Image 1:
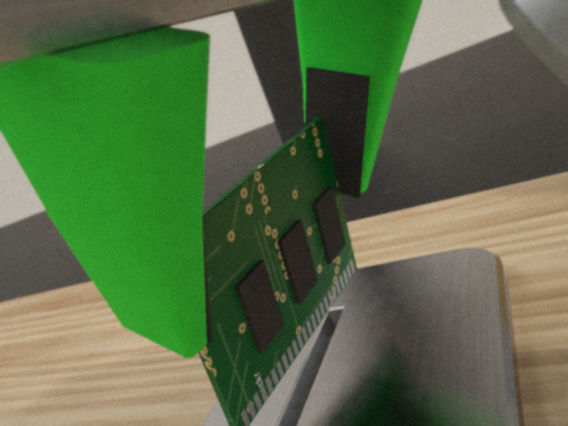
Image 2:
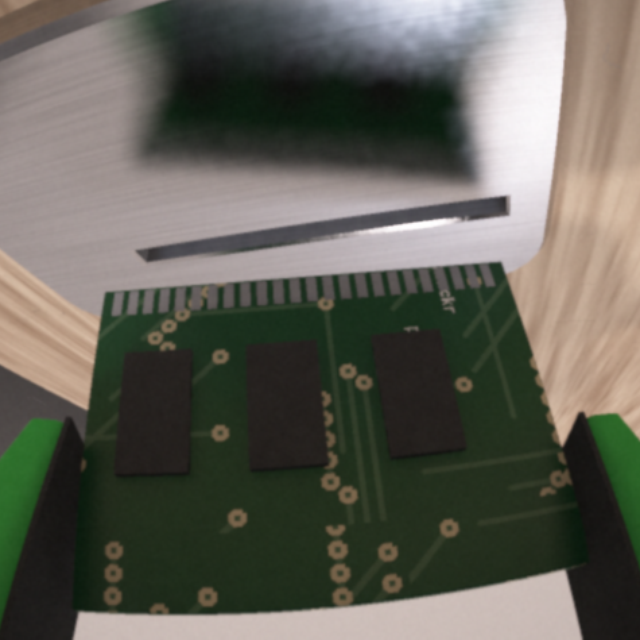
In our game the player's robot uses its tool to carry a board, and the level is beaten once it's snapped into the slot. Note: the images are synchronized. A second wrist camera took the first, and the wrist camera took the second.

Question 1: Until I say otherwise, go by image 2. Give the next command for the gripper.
Tilt the board's tail end 4° left and 11° to the far side, pivoting on its leading end. Twist it 14° counterclockwise, as seen from its tail end. Shift the board 2.9 mm to the far side. Then guide it straight in.
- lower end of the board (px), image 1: (305, 339)
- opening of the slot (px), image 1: (307, 375)
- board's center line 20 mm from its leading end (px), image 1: (281, 259)
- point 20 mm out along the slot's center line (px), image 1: (273, 294)
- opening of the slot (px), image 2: (310, 232)
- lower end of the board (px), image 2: (304, 279)
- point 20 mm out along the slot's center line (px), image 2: (310, 374)
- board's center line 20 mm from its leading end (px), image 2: (318, 429)
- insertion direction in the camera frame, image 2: [-0.01, -0.88, 0.47]
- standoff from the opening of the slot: 8.6 mm
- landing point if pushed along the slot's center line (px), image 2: (304, 221)
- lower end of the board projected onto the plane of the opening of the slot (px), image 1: (319, 373)
